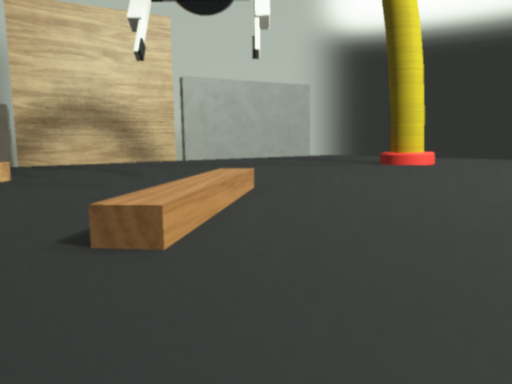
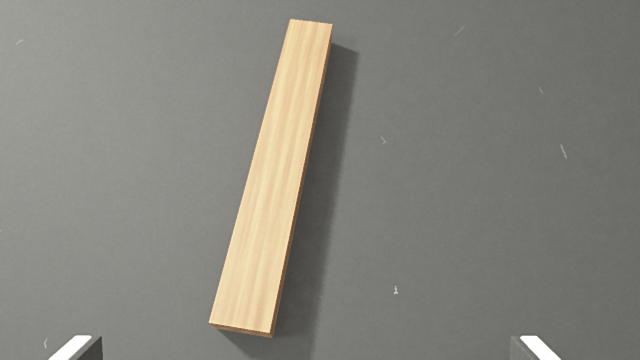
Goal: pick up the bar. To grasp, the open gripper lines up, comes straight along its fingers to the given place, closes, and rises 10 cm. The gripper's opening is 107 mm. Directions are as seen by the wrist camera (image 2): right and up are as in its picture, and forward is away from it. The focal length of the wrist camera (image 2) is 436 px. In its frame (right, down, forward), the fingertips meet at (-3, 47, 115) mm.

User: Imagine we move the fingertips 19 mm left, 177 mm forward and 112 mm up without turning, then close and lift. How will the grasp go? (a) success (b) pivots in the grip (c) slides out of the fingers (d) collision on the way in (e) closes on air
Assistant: e

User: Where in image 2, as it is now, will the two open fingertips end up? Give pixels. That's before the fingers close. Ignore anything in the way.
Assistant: (205, 83) and (365, 83)
